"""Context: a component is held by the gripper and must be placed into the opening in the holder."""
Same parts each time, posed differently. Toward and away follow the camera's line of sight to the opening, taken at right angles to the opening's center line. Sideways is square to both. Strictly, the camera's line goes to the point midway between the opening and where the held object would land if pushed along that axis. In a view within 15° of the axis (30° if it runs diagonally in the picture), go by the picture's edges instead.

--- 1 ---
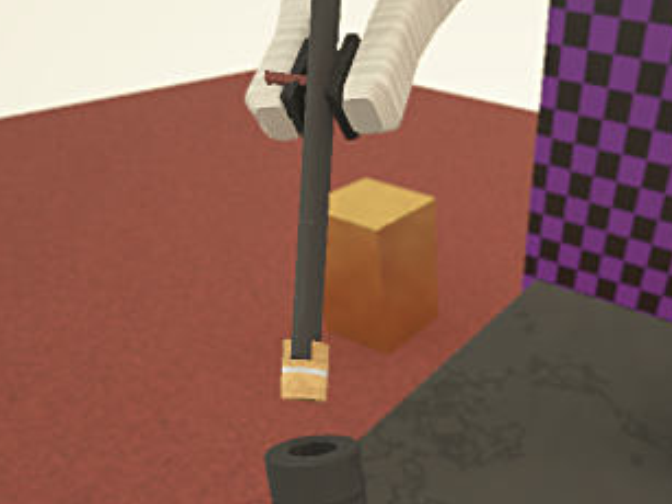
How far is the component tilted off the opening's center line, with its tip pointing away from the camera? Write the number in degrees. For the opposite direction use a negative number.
-17
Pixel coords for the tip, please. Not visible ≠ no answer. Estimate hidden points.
(303, 399)
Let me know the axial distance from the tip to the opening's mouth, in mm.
6.9 mm

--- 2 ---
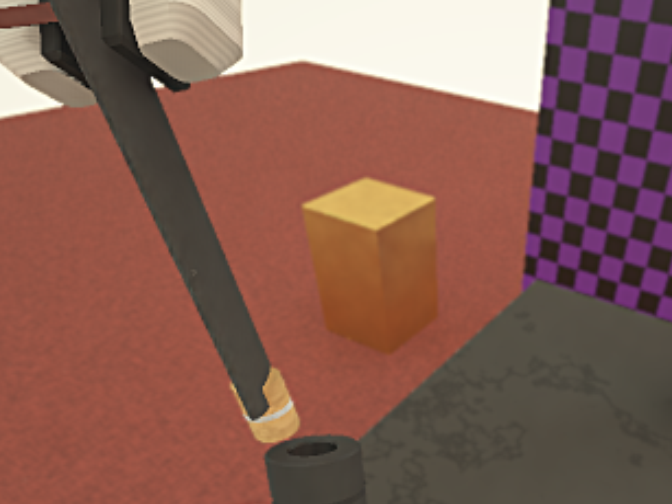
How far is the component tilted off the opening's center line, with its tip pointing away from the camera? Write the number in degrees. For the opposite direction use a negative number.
16
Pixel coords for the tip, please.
(278, 429)
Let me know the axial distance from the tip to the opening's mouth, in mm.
3.6 mm

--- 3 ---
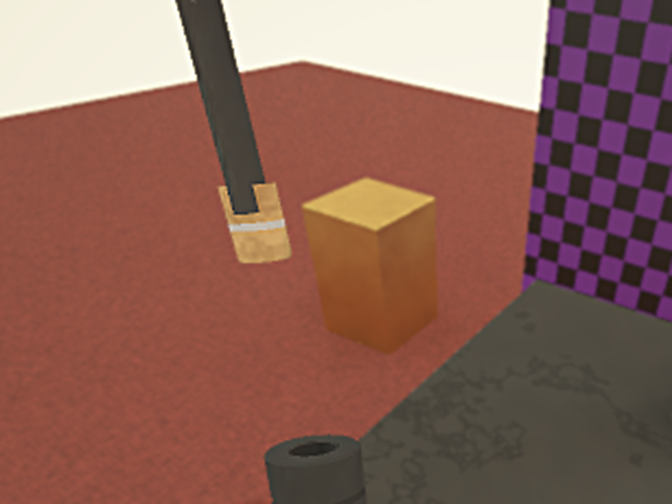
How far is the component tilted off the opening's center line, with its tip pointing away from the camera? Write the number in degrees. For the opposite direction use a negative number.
7
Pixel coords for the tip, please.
(266, 258)
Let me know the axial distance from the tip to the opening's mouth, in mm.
27.8 mm

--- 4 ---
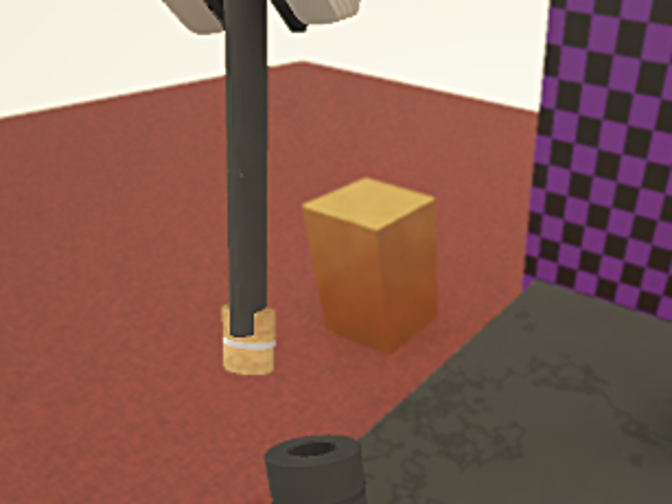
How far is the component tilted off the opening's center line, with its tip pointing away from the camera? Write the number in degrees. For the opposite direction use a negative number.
6
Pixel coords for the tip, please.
(249, 368)
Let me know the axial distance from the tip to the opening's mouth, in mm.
12.5 mm

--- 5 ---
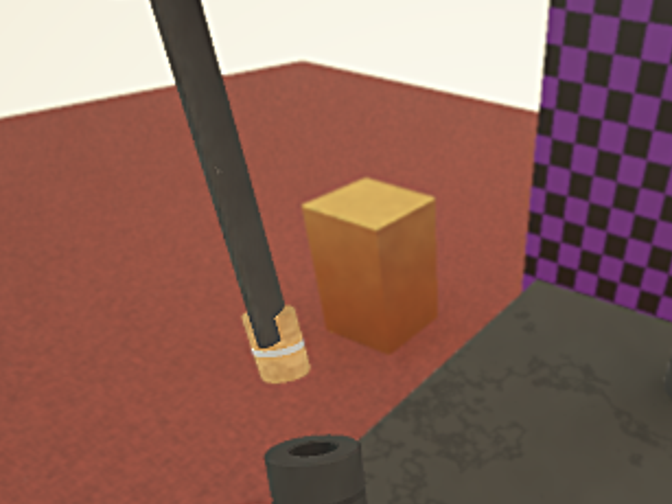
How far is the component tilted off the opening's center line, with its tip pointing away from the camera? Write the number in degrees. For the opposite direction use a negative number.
9
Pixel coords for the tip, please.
(286, 373)
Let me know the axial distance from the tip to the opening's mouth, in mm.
12.4 mm

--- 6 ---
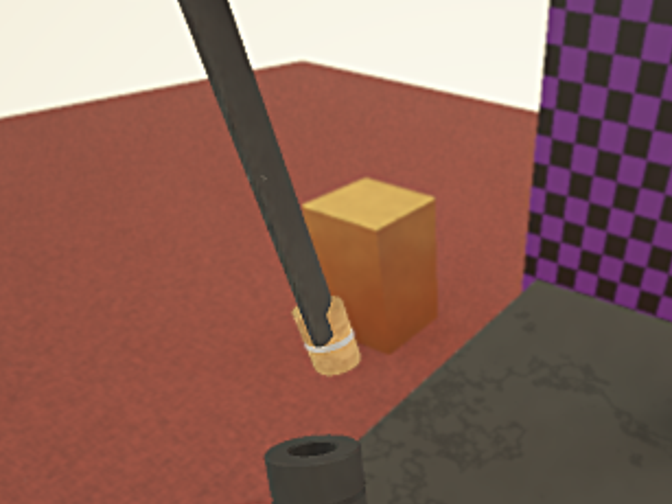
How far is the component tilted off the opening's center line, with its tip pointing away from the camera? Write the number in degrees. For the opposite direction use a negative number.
18
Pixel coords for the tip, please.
(338, 363)
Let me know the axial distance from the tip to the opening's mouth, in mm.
13.4 mm

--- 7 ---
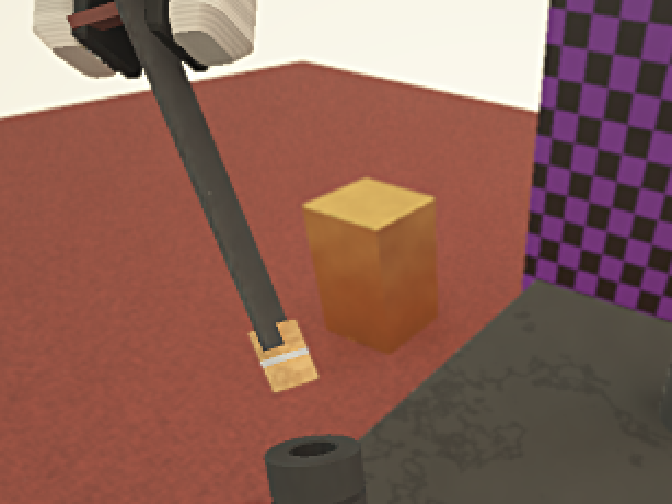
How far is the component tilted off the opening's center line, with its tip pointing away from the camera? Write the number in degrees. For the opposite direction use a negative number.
-10
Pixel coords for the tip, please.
(296, 385)
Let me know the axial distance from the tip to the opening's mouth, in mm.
10.2 mm

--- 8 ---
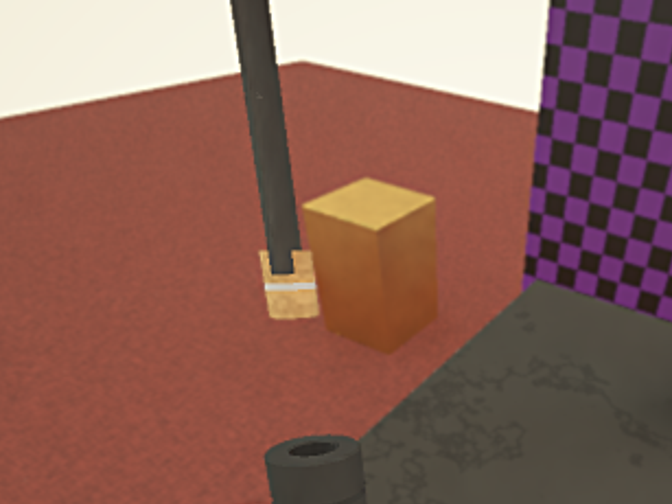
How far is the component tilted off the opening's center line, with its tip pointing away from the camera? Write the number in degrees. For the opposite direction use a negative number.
0
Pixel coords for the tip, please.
(294, 316)
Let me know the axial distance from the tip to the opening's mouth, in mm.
20.0 mm
